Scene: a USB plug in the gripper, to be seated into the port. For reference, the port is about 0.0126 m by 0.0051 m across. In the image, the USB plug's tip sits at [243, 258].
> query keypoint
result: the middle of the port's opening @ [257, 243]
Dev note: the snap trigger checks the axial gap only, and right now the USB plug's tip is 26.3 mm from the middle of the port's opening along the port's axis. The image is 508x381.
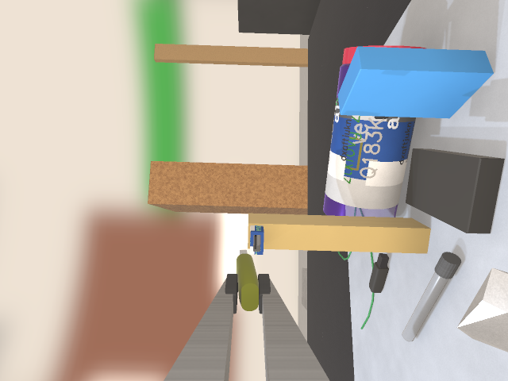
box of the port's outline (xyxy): [253, 234, 260, 251]
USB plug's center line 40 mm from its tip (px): [248, 289]
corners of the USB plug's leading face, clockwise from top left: [239, 249], [246, 249], [246, 267], [239, 267]
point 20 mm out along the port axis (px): [257, 254]
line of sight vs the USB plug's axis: 23°
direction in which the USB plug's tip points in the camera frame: [-0.09, -0.17, 0.98]
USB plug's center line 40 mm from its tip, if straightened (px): [241, 291]
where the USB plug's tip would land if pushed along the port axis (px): [243, 243]
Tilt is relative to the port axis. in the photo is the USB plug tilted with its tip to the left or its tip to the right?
left
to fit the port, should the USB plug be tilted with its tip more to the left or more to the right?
right
